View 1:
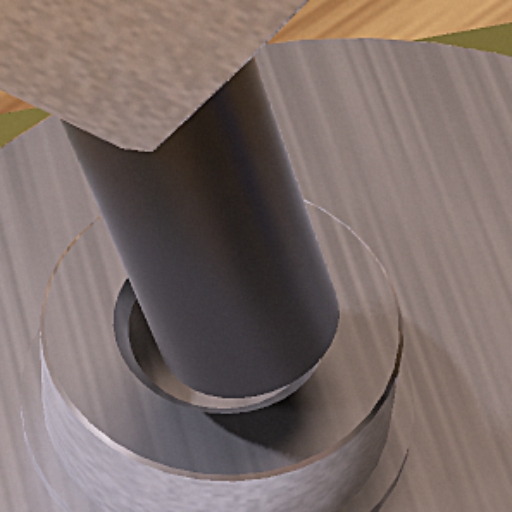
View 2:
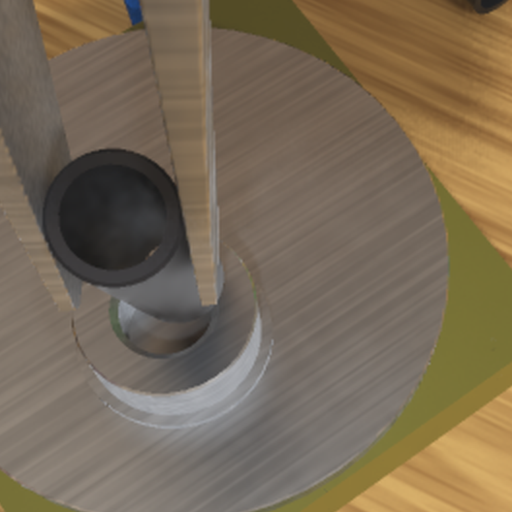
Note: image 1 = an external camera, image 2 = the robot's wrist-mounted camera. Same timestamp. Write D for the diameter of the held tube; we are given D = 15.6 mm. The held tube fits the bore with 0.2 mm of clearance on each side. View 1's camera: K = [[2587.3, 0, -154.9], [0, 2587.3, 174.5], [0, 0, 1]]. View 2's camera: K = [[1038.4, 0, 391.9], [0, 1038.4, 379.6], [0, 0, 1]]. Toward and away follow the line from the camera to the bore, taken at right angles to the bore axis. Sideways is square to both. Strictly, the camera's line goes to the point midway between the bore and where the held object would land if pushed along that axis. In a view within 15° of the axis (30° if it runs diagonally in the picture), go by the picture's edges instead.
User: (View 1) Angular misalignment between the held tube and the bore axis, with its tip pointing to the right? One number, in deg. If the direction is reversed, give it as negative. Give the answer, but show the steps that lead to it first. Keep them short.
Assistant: Tip at [248, 323]
20 mm back along its center line: [189, 171]
If it were straight, that would be at [259, 183]
The difference has a component of 70.7 px to the left
At about 12.73 px/mm, that's 70.7 / 12.73 = 5.6 mm
Its top leans asin(5.6 / 20) = 16° that way, so its tip points to the right
So: +16

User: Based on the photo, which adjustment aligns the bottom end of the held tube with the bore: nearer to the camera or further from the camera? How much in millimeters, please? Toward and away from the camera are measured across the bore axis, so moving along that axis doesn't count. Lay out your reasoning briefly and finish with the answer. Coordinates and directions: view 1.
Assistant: View 1: tip at [248, 323], bore at [220, 322]
View 2: tip at [176, 276], bore at [164, 307]
Let g be the gap along the axis, d the offset away from view 1's camera, and s the offset to the right in view 1
s ≈ 2.4 mm
In view 1 it looks 0.0 mm out along the axis: 0.55 g + 0.83 d - 0.01 s = 0.0
In view 2 it looks 3.8 mm across the axis (right is positive): -1.0 d + 0.09 s = 3.8
Solving: g = 5.5 mm, d = -3.6 mm
So: Further, 3.6 mm

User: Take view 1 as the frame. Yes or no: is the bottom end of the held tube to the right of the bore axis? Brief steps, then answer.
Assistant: Tip at [248, 323], bore at [220, 322]
Gap along the axis ≈ 5.5 mm
Pushed straight in, it lands at [245, 358]
Its miss has a component of 27.4 px to the right
Scale that way ≈ 11.59 px/mm
Offset = 27.4 / 11.59 = 2.4 mm
So: Yes

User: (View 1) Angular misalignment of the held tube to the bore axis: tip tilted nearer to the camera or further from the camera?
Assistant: Nearer
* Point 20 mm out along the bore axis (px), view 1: [229, 186]
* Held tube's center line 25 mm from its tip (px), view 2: [155, 257]
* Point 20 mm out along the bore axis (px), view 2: [145, 259]
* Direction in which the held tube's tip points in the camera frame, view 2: [-0.09, 0.01, 1.00]
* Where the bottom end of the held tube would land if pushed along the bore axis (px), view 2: [181, 289]

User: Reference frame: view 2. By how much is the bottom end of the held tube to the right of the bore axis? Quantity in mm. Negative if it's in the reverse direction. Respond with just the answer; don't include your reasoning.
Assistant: +3.7

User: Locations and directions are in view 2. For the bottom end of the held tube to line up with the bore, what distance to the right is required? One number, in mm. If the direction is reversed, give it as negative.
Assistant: -3.7
